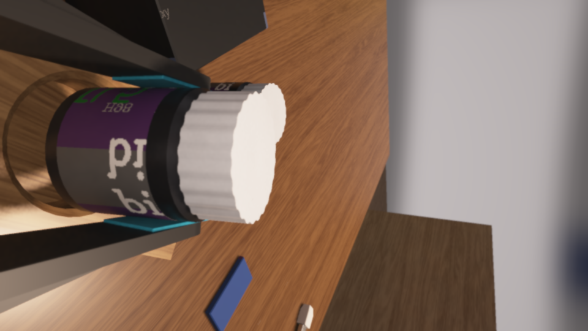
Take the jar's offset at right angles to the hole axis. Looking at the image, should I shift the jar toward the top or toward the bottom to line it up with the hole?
Shift it toward the top of the image.
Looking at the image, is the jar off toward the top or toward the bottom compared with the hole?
It's off toward the bottom of the image.
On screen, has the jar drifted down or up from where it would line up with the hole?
Down
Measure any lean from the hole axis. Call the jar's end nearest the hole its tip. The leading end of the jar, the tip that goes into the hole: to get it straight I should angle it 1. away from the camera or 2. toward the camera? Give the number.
1
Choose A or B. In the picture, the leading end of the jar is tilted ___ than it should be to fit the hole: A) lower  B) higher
A
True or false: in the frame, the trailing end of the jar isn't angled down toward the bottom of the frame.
True
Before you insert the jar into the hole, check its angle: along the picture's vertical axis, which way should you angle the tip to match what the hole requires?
Up
